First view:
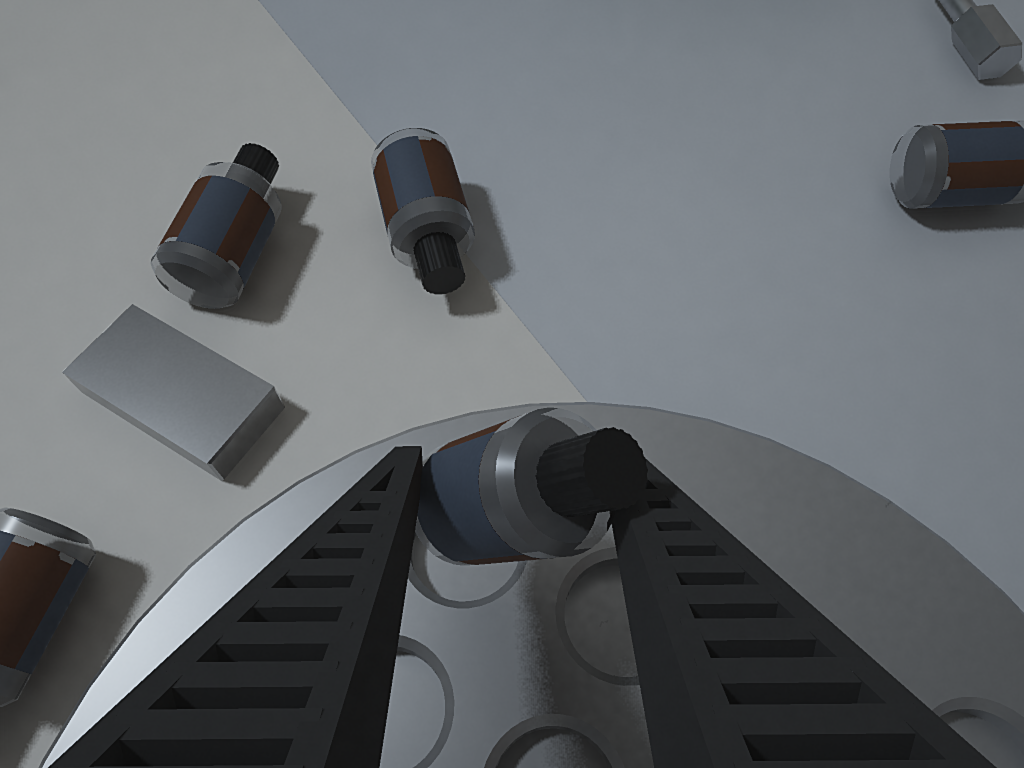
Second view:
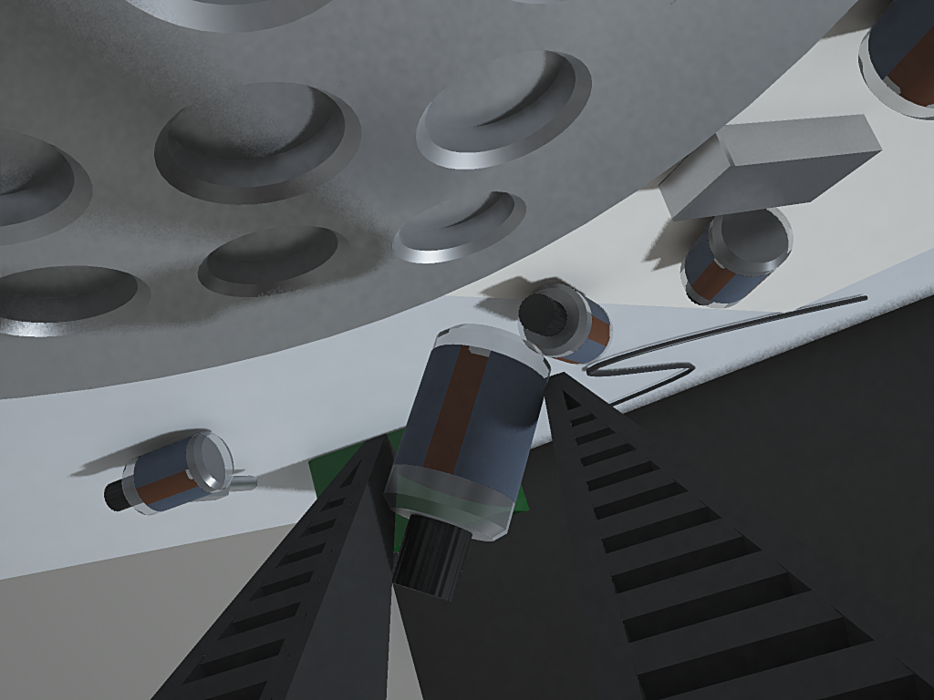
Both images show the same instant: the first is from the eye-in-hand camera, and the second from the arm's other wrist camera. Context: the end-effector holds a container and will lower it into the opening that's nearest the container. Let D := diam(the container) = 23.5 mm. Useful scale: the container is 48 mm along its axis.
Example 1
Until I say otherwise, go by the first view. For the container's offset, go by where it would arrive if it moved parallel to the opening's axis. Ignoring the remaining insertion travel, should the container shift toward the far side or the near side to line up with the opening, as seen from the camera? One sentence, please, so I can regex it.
It should shift toward the far side.
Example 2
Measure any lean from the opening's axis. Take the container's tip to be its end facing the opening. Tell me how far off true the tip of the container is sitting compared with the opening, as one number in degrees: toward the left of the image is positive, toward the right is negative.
28°
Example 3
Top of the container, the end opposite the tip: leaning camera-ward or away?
Camera-ward
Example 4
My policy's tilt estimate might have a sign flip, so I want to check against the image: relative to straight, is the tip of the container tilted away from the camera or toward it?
The tip is tilted away from the camera.
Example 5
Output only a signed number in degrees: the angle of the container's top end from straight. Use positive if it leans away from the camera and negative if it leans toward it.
-20
